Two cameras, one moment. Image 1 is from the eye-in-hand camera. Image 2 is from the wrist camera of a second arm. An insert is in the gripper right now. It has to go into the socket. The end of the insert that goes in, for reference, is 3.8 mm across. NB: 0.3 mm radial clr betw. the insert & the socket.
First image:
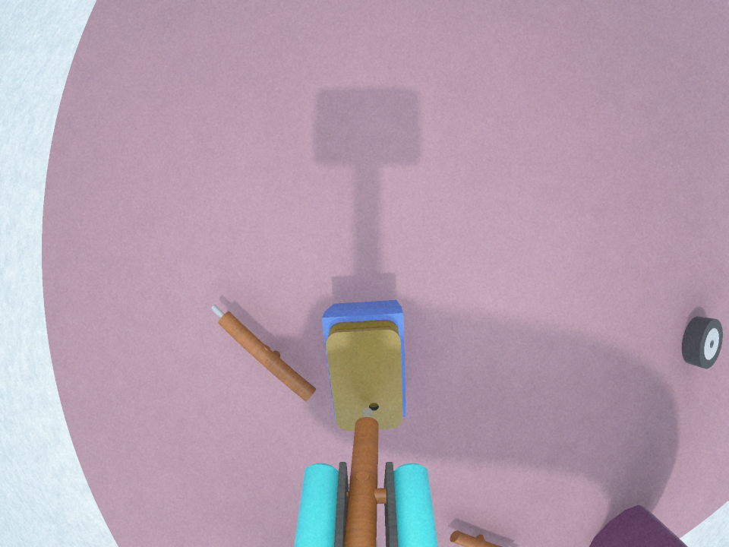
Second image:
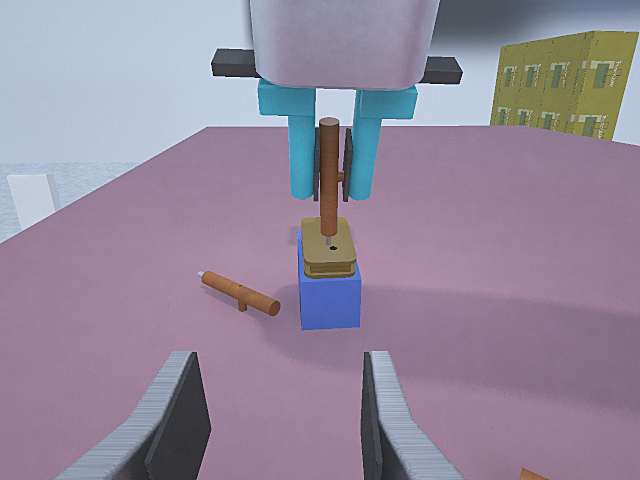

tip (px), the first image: (367, 410)
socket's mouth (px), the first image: (373, 406)
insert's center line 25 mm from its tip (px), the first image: (365, 454)
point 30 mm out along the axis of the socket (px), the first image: (374, 452)
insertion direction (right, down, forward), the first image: [0.01, -0.20, 0.98]
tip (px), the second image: (328, 243)
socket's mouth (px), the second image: (333, 248)
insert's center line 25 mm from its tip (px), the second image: (328, 208)
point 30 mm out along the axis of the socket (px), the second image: (335, 202)
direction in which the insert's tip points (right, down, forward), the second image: [0.00, 0.78, 0.63]
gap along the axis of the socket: 3.2 mm
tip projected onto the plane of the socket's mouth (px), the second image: (328, 248)
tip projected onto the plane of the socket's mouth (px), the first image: (367, 406)
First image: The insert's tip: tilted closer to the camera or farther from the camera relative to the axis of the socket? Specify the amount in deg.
6° closer
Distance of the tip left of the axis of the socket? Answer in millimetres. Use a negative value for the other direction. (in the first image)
+2.7
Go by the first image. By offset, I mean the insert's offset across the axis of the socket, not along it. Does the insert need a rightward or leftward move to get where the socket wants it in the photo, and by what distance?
Rightward, 2.7 mm
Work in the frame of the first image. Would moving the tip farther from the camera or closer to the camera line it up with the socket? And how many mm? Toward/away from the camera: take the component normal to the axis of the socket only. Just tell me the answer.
0.1 mm farther
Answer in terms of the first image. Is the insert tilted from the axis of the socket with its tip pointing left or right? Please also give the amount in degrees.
2° right
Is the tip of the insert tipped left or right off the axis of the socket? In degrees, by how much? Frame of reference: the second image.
1° right
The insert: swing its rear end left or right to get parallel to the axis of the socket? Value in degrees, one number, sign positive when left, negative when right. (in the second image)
-1
